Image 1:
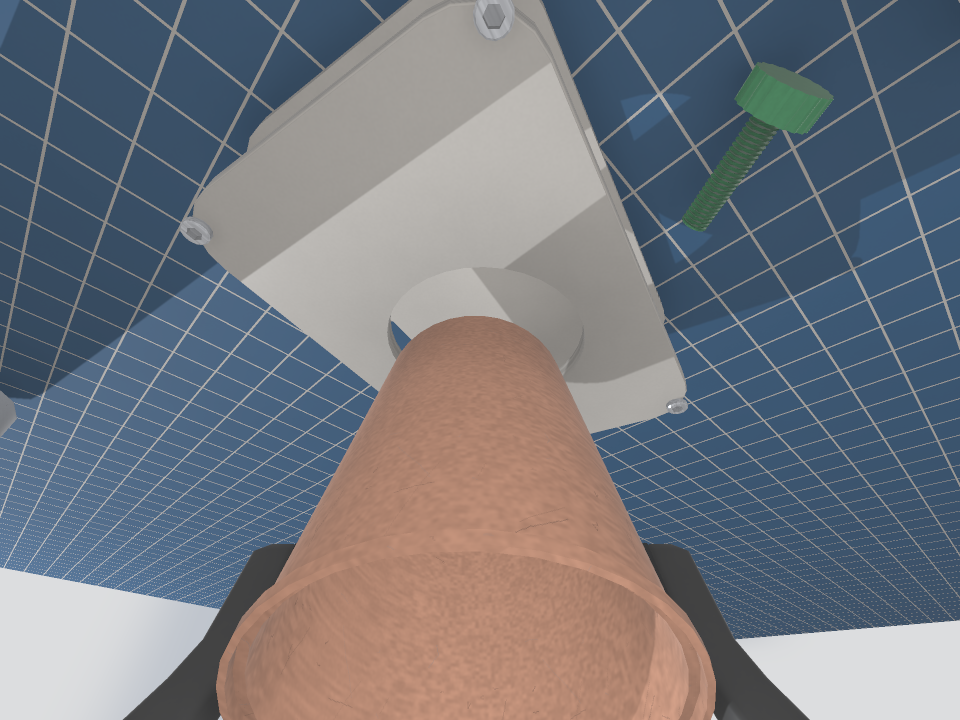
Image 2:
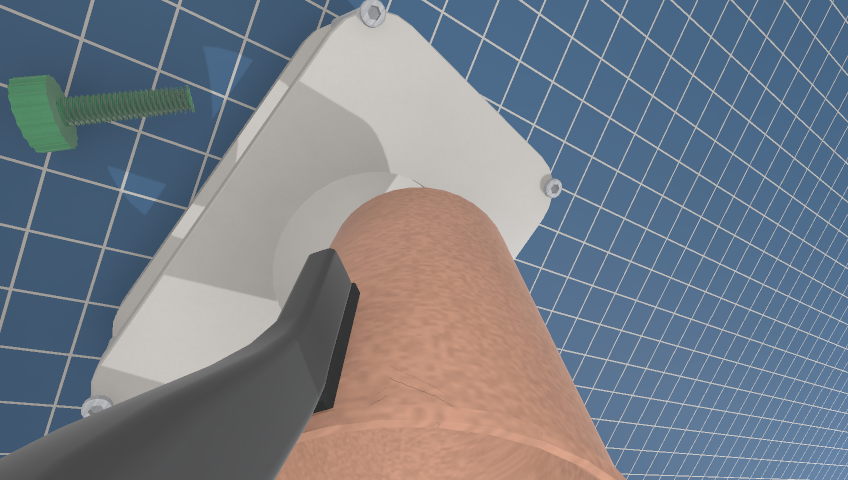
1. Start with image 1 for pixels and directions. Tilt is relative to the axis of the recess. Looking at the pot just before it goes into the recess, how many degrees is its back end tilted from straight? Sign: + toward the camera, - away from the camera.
+25°
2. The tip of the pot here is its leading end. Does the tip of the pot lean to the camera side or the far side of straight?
It leans to the far side, by 25°.
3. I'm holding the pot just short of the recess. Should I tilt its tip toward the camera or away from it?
Toward the camera.
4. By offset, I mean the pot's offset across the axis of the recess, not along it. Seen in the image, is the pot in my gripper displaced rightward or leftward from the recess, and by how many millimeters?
Leftward, 1.9 mm
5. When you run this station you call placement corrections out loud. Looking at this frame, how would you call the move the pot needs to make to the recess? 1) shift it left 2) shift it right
2
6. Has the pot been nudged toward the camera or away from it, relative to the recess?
Away from it
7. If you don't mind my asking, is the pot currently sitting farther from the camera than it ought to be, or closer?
farther
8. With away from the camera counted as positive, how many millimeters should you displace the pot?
-10.0 mm
